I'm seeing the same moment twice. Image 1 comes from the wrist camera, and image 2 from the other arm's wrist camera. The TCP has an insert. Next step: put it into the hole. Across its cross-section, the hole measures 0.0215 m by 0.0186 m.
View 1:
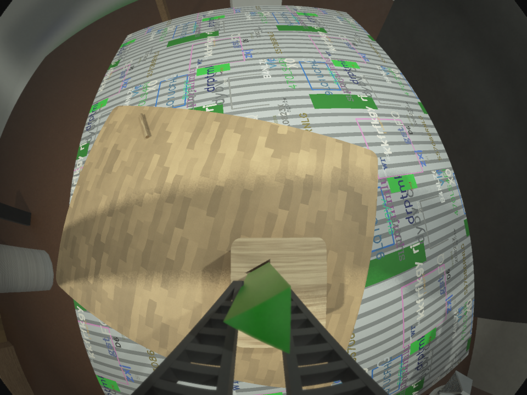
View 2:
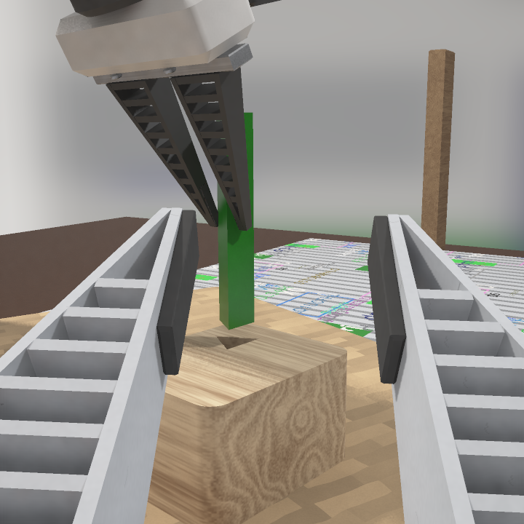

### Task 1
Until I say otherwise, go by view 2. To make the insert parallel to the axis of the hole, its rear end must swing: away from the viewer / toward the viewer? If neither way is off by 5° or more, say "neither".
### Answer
neither

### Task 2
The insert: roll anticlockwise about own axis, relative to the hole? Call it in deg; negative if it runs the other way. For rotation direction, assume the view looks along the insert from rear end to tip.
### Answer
0
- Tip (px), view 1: (261, 274)
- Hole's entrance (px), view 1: (261, 273)
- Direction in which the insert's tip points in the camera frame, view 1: [-0.02, 0.27, 0.96]
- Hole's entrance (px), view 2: (234, 341)
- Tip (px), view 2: (234, 323)
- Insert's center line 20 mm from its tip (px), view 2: (233, 283)
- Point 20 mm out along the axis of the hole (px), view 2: (233, 300)
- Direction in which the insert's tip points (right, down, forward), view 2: [0.01, 0.98, 0.19]
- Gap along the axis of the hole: 8 mm
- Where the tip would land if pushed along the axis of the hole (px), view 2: (234, 340)
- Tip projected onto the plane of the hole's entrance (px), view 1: (261, 272)

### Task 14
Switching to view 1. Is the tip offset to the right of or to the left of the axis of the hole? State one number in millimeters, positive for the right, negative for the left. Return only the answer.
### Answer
0
